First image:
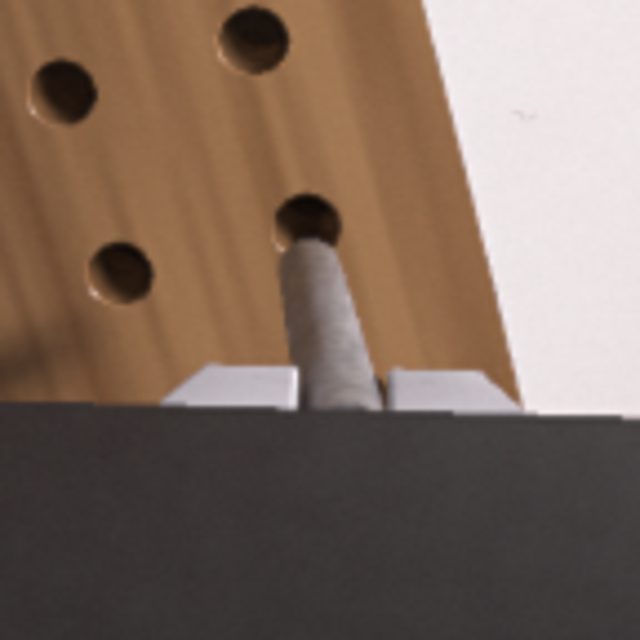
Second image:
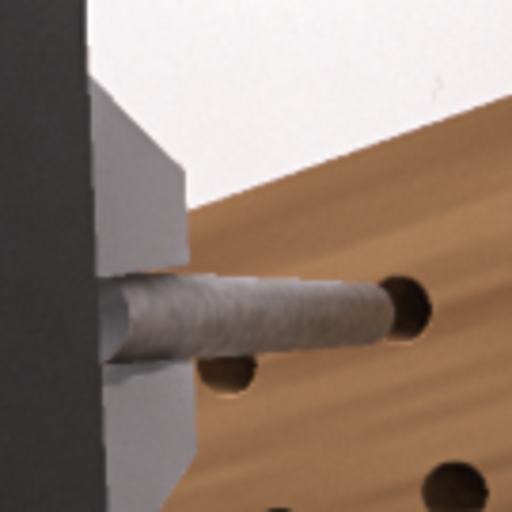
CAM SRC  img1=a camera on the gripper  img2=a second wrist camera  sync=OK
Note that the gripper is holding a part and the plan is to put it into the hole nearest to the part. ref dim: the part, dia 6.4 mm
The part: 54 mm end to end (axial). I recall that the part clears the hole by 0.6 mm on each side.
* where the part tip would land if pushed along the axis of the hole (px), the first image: (313, 227)
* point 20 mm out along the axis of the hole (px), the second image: (351, 326)
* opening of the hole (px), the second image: (398, 309)
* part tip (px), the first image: (309, 270)

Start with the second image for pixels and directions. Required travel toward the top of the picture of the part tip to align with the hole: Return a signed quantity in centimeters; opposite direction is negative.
-0.08

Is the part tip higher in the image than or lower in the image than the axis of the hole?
higher
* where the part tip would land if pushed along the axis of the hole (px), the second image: (399, 303)

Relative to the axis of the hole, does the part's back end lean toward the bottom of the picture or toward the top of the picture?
up

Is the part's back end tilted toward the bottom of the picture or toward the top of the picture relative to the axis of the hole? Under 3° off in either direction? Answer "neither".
up
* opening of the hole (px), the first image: (306, 226)
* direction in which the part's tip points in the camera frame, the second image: [0.48, 0.07, 0.88]
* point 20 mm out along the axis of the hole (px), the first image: (300, 284)
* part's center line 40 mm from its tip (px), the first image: (334, 387)

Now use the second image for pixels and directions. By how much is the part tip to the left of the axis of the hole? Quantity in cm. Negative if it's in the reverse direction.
0.00
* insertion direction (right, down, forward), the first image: [0.03, -0.40, 0.91]
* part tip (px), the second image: (364, 314)
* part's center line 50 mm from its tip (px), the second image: (117, 317)
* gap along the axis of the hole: 1.53 cm

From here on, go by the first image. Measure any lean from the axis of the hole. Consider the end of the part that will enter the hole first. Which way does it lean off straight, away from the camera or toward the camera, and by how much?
Away from the camera, 5.1°
